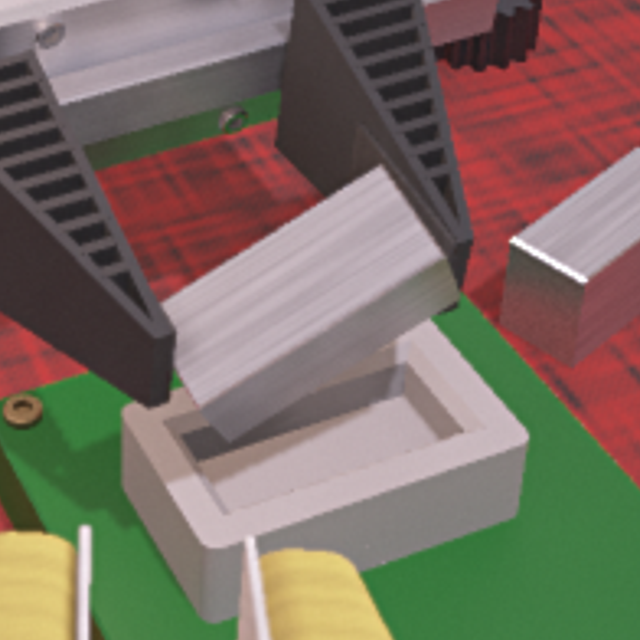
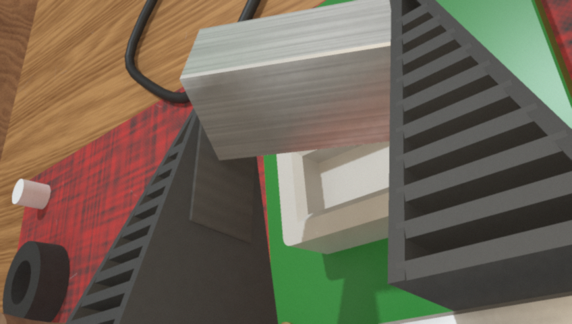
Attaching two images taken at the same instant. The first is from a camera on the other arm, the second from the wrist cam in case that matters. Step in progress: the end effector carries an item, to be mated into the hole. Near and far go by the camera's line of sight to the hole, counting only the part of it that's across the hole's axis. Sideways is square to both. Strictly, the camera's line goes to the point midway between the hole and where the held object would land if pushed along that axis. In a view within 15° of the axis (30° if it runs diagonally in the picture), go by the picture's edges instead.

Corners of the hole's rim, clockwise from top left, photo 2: x=297, y=154, x=437, y=91, x=454, y=160, x=302, y=213
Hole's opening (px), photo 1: x=322, y=423

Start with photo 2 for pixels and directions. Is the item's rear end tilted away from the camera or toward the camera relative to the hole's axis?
Toward

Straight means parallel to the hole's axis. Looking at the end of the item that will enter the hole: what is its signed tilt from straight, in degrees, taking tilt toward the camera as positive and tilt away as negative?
-5.3°
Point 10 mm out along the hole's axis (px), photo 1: x=325, y=374
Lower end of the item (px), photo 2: x=318, y=123

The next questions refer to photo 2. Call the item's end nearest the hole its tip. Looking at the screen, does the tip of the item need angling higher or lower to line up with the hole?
Higher

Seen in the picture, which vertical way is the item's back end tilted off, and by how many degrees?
Up, 34.3°
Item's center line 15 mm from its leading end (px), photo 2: x=301, y=60
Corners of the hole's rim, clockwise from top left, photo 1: x=179, y=425, x=407, y=351, x=466, y=421, x=229, y=501

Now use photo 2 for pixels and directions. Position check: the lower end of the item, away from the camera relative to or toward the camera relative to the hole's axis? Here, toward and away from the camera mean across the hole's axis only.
Toward

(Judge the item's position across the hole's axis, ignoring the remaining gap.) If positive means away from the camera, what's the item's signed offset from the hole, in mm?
-1.4 mm
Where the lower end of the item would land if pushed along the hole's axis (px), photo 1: x=310, y=429

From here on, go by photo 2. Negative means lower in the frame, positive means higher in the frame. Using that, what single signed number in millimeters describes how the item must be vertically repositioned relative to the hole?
-1.7 mm

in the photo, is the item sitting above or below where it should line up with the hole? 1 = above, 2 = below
1
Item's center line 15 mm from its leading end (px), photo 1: x=297, y=296
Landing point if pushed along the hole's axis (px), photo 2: x=373, y=152
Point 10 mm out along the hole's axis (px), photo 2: x=340, y=144
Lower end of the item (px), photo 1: x=316, y=326
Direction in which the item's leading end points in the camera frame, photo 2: [0.24, 0.69, 0.68]
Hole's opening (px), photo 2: x=365, y=156

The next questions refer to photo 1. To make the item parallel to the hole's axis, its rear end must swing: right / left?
Right

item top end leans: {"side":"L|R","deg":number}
{"side":"L","deg":10.4}
